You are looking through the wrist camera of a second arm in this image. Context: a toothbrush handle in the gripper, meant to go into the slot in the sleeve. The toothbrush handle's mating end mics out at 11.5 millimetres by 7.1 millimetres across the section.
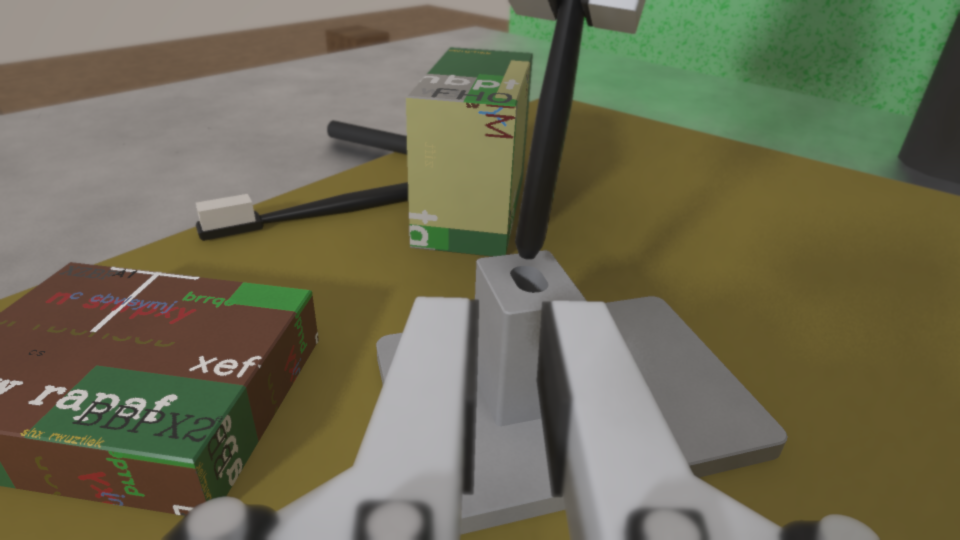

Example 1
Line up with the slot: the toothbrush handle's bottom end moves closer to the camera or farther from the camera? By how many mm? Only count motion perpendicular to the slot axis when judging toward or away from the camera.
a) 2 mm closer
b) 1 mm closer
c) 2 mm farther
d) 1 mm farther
b

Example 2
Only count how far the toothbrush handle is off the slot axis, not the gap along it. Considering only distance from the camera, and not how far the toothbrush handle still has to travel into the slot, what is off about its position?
It is too far from the camera

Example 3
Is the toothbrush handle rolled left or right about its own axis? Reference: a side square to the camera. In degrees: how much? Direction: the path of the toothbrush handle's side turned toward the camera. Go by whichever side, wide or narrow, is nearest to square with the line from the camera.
5° left

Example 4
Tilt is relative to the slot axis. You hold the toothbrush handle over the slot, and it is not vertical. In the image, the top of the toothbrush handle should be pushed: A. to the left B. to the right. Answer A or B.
A

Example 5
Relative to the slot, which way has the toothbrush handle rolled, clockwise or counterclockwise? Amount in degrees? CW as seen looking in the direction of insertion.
30° clockwise

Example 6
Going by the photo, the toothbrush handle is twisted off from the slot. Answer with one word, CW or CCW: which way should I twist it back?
CCW

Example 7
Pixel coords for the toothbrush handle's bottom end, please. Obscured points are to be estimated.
x=528, y=252

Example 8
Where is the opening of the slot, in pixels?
x=529, y=278

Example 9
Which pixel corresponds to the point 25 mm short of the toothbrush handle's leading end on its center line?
x=544, y=160

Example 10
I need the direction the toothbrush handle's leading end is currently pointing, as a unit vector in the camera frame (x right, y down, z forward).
[-0.12, 0.84, 0.52]

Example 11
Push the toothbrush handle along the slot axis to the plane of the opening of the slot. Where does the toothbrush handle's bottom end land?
x=525, y=275
